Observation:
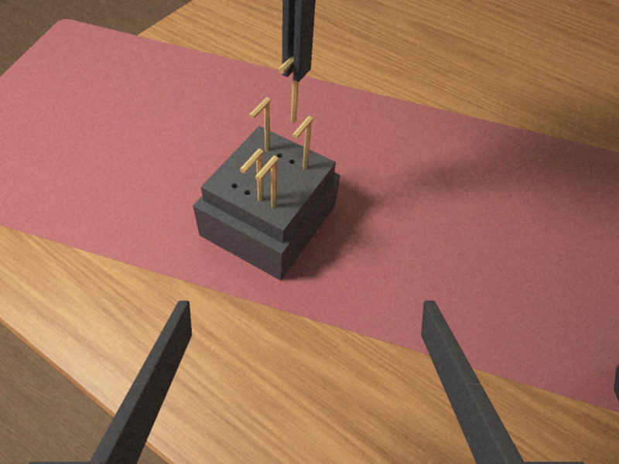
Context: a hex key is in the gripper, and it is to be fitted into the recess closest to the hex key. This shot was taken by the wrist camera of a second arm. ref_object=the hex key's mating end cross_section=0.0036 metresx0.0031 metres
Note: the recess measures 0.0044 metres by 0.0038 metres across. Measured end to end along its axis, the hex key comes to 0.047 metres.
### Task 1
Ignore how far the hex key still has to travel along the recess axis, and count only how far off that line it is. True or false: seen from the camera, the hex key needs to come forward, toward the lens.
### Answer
True
